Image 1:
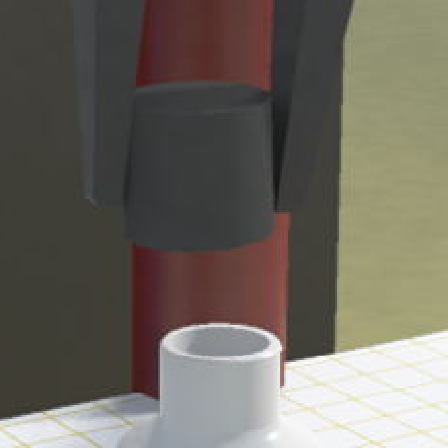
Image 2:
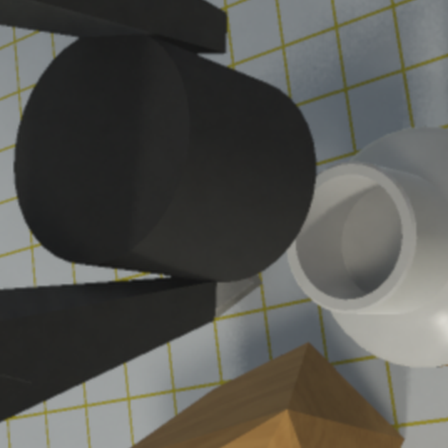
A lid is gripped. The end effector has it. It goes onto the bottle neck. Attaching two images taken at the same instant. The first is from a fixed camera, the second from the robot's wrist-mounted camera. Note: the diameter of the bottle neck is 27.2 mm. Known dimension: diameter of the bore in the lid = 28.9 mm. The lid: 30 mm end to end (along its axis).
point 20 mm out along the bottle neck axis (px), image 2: (282, 228)
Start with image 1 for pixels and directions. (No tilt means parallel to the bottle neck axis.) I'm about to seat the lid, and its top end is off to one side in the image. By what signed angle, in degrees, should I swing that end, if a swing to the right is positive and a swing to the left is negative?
2.6°
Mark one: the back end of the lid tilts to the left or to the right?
left
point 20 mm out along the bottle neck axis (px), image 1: (221, 256)
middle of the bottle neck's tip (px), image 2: (347, 236)
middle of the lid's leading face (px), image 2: (231, 179)
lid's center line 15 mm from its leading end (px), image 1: (196, 164)
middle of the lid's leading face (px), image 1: (199, 231)
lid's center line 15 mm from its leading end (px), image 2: (169, 163)
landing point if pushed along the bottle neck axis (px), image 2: (324, 196)
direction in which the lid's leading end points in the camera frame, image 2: [0.55, 0.15, 0.82]
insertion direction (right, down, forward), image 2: [0.55, 0.10, 0.83]
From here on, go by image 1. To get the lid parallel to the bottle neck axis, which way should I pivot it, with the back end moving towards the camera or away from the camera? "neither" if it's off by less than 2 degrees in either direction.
neither
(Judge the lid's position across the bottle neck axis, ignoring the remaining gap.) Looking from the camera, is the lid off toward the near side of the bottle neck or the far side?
Near side
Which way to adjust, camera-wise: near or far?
Far.
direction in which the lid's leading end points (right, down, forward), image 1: [0.00, 0.95, 0.31]
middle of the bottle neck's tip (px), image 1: (220, 341)
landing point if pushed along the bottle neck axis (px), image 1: (197, 351)
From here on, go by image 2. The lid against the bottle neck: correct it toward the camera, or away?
toward the camera
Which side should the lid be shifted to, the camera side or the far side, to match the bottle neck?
The camera side, 5.9 mm.
